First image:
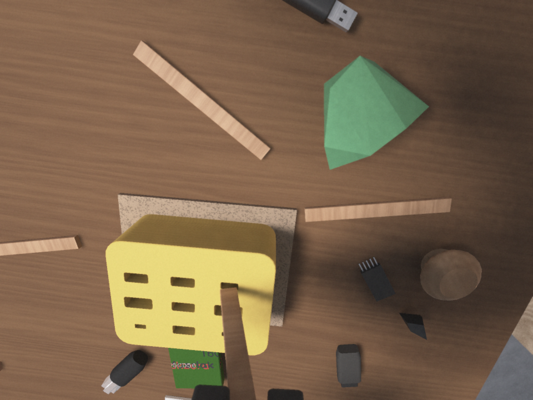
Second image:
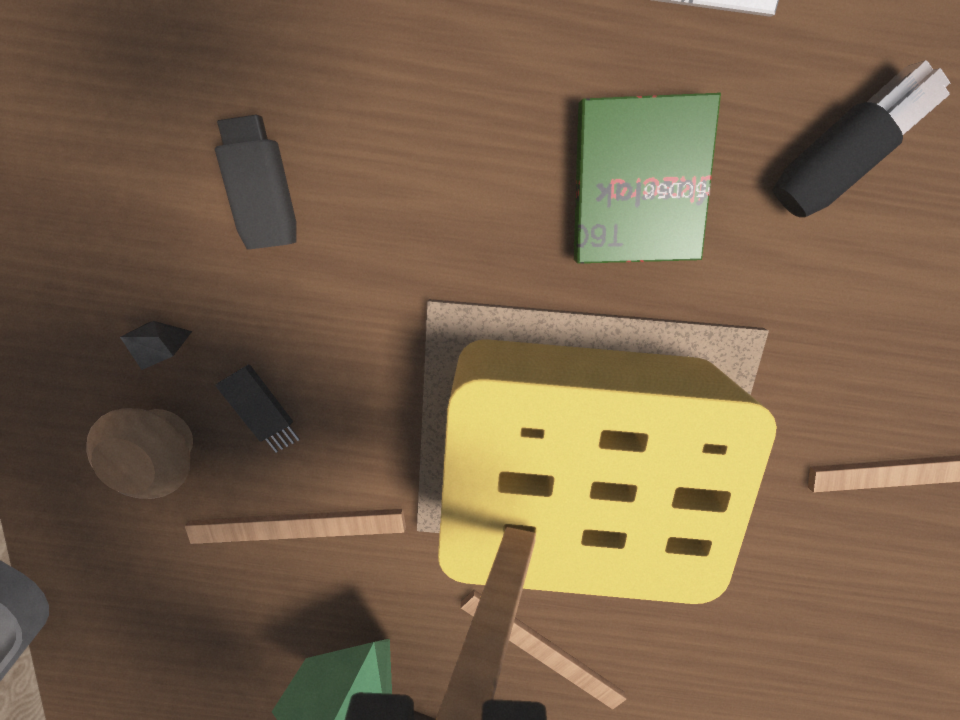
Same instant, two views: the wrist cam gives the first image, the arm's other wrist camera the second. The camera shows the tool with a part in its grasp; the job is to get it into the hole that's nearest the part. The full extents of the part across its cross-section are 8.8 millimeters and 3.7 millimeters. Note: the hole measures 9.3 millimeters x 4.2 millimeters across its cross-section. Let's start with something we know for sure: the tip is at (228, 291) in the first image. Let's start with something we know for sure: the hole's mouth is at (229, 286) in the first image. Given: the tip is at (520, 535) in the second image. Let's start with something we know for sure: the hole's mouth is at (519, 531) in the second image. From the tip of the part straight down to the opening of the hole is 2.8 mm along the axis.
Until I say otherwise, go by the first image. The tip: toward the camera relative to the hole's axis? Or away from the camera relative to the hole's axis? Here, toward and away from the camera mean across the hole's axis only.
Away
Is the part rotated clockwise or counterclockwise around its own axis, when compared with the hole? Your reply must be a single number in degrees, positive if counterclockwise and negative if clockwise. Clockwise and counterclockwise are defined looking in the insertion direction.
3.1
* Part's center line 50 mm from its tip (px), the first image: (240, 381)
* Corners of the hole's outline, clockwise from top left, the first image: (220, 282), (238, 283), (237, 290), (220, 289)
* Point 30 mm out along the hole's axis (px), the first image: (218, 330)
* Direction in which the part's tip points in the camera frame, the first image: [-0.20, -0.35, 0.92]
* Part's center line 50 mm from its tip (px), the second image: (471, 690)
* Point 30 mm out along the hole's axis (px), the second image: (525, 613)
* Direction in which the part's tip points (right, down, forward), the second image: [0.28, -0.30, 0.91]
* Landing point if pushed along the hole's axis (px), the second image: (520, 529)
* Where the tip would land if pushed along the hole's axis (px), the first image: (229, 287)
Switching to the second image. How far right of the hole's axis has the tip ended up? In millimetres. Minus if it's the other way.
0.2
